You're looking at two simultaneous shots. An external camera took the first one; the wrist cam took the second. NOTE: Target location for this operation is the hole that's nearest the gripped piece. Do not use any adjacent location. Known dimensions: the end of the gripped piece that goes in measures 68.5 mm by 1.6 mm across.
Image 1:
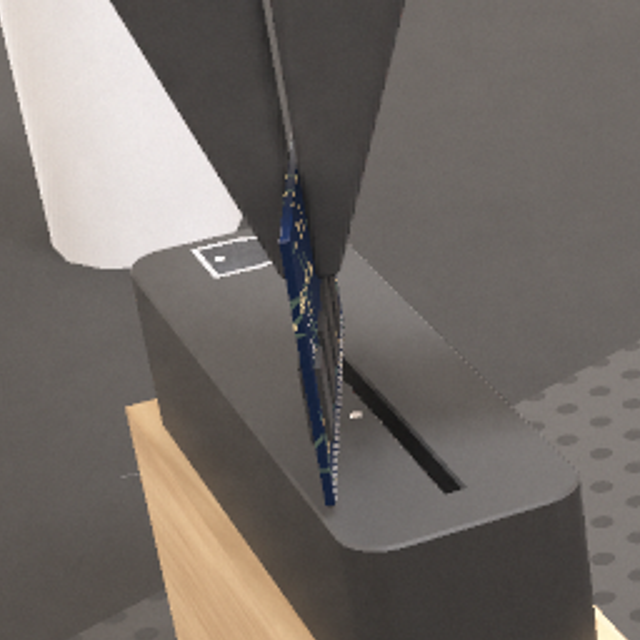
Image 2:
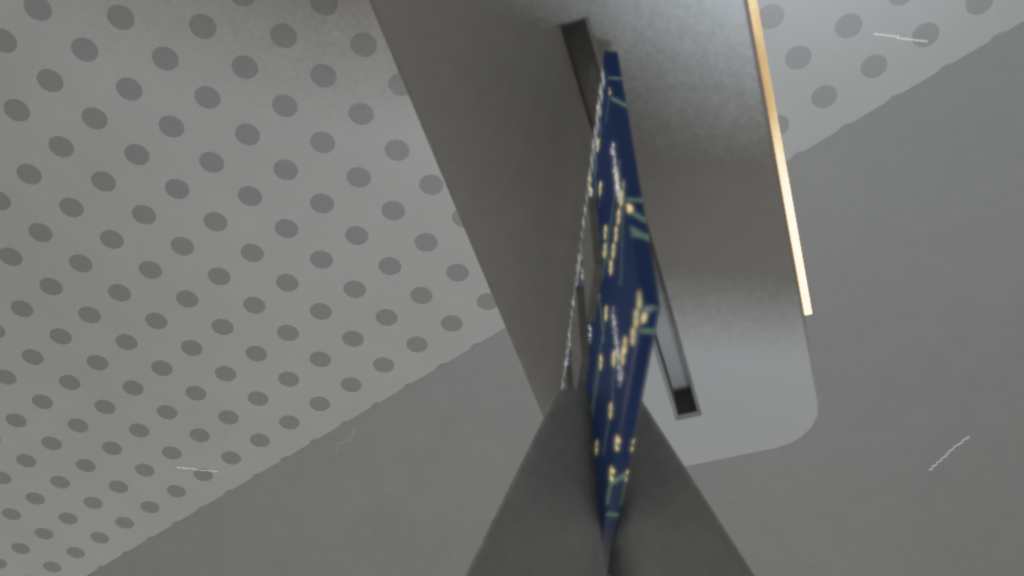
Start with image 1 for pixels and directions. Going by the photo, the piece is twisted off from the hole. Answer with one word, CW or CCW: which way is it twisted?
CW
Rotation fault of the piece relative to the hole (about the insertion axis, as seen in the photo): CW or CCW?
CW
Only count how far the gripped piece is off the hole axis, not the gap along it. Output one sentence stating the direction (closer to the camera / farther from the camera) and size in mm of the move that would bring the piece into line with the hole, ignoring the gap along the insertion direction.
Move it 2.7 mm farther from the camera.
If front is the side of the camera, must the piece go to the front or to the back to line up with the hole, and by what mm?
To the back, 2.7 mm.
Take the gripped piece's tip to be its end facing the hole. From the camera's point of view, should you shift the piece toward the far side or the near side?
The far side
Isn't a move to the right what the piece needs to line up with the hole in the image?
Yes
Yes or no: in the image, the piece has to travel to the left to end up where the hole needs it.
No
